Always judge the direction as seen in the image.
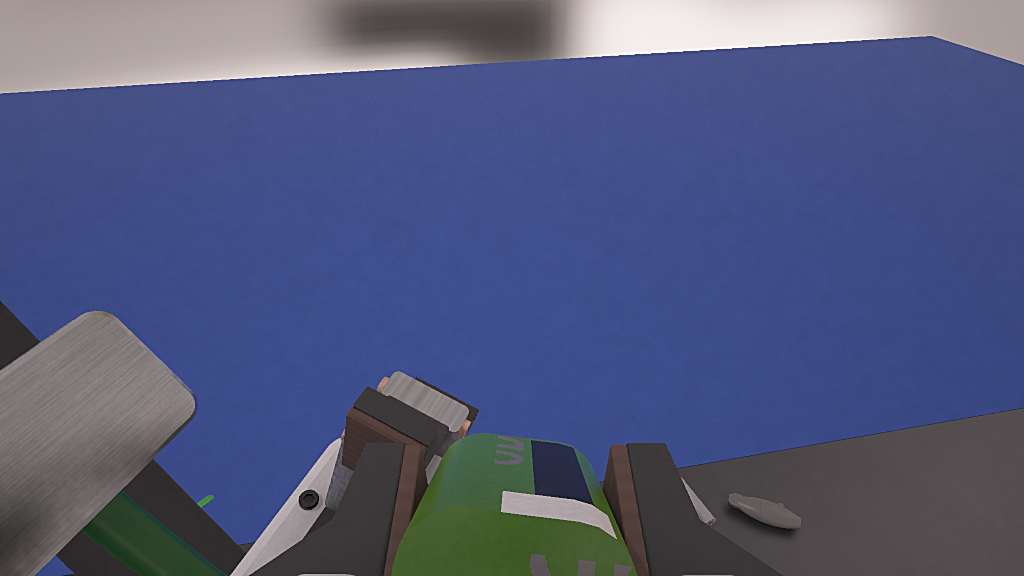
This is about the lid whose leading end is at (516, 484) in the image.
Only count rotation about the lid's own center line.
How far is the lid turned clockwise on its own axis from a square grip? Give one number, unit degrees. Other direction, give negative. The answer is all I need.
7
